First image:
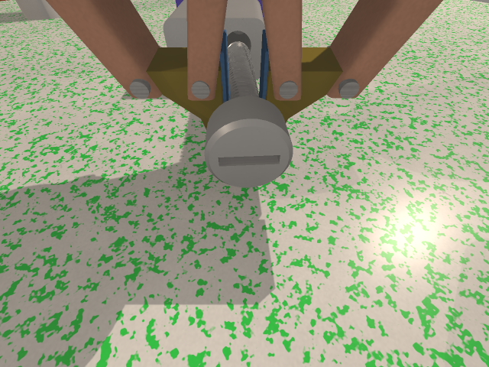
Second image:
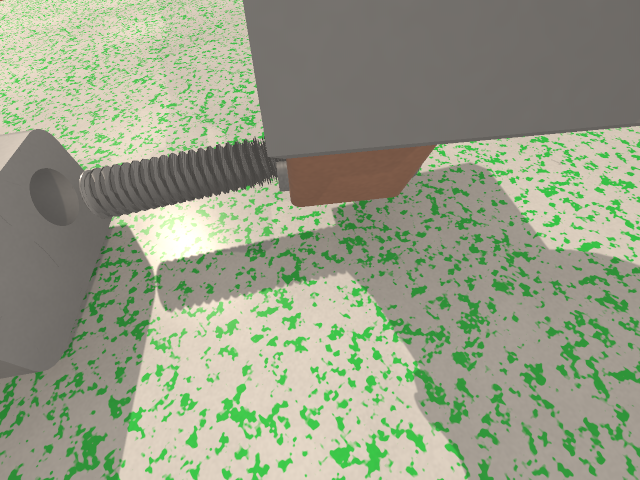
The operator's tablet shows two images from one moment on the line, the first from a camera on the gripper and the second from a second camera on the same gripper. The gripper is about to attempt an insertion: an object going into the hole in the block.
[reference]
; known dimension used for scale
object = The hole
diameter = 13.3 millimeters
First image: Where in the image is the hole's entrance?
(237, 46)

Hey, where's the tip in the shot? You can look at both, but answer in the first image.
(237, 54)

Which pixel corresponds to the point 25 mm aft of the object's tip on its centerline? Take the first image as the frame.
(240, 76)

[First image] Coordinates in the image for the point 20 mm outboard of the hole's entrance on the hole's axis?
(236, 61)

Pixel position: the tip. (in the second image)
(96, 195)

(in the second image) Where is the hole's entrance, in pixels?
(56, 197)

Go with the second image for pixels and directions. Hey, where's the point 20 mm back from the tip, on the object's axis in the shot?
(181, 177)

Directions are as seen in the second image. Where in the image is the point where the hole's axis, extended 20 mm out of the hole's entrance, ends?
(143, 183)

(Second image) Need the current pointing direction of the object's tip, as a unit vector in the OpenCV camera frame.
[-0.97, 0.22, -0.06]

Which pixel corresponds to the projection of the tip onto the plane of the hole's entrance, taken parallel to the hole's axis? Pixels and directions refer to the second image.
(60, 200)

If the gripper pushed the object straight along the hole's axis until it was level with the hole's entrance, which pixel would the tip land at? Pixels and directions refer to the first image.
(238, 48)

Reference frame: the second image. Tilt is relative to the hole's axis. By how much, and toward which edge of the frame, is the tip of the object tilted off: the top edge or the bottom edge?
2° toward the bottom edge

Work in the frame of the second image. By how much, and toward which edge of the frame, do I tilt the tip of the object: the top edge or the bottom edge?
2° toward the top edge

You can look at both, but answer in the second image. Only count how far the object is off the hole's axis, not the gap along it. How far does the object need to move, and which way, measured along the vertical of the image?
1 mm toward the top

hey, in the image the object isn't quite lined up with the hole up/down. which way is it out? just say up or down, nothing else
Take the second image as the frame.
down

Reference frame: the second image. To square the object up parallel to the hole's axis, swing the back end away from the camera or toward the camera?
Toward

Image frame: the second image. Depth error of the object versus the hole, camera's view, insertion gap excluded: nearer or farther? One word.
farther

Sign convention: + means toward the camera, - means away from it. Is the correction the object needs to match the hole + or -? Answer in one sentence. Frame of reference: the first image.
The correction is +.
